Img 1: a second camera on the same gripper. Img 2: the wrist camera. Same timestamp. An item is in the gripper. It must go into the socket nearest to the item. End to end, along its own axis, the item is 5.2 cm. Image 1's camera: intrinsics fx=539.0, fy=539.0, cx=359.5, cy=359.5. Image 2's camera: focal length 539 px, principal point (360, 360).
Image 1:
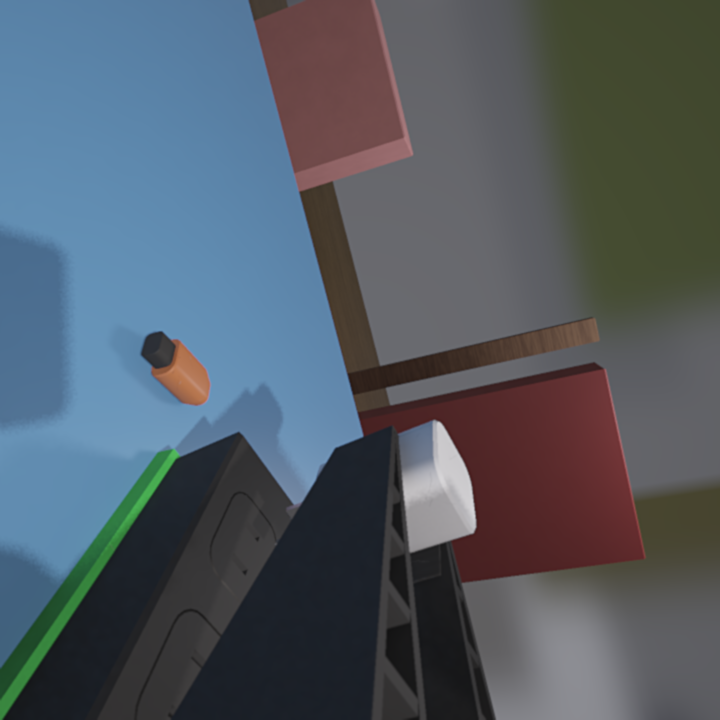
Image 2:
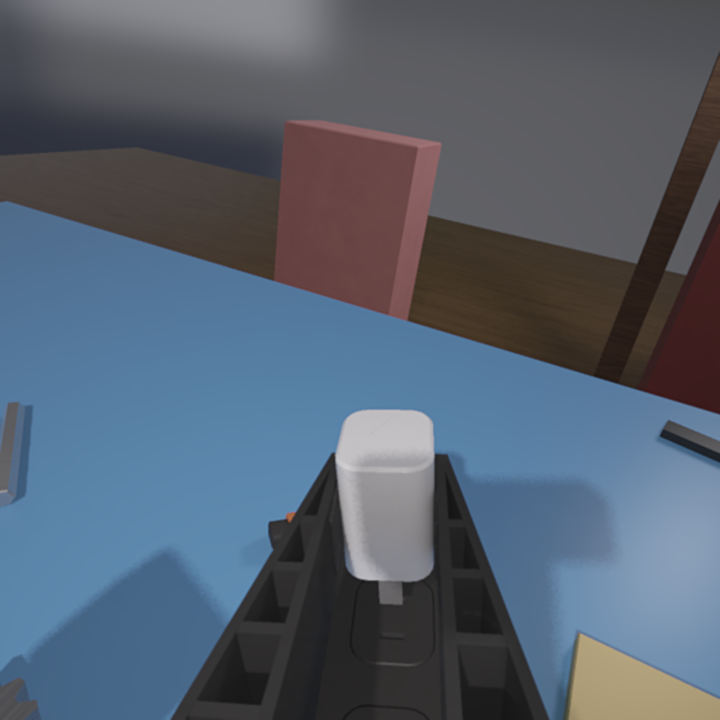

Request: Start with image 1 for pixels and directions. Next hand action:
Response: It's lined up and straight, so slide it straight in.

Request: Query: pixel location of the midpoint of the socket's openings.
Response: (246, 547)

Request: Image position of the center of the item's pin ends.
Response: (285, 533)

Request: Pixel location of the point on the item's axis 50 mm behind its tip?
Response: (448, 475)

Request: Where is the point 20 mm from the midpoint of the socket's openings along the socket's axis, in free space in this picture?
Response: (304, 526)

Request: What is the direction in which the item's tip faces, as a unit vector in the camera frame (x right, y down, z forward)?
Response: [-0.87, 0.39, 0.30]

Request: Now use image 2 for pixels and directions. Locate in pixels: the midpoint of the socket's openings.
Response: (393, 617)

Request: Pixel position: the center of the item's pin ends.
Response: (392, 584)

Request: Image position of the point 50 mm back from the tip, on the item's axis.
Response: (386, 443)

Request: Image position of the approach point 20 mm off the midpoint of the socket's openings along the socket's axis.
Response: (391, 569)

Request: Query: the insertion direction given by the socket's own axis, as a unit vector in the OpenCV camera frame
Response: [0.06, 0.89, 0.45]

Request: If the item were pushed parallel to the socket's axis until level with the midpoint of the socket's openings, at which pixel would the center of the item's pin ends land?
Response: (393, 616)

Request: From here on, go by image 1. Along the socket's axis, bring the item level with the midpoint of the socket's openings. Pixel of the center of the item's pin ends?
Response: (246, 546)
